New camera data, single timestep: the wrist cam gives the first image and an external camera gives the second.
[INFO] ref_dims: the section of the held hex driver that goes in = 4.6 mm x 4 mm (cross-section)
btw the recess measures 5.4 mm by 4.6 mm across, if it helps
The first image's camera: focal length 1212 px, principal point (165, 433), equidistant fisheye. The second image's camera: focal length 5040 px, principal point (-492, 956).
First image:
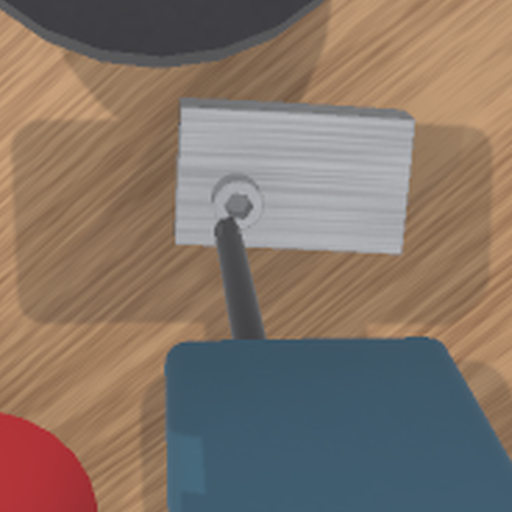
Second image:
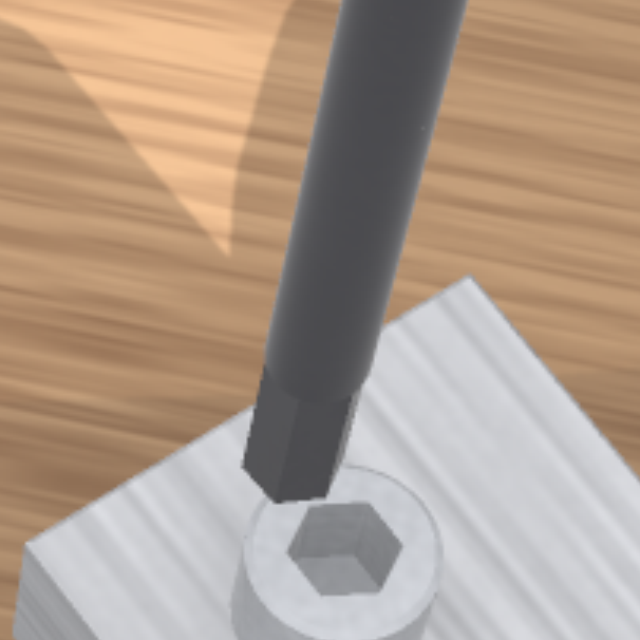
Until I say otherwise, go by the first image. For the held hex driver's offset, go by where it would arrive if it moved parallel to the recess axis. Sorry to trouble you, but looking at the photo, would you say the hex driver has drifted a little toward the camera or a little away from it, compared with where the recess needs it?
away
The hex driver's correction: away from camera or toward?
Toward the camera.
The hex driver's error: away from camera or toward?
Away from the camera.
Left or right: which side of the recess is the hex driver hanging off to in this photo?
left
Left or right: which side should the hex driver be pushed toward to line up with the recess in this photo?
right
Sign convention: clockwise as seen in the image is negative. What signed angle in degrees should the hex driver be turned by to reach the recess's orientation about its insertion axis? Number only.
-3
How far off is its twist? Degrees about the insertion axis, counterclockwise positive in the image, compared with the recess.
+3
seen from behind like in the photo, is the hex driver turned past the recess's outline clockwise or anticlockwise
anticlockwise
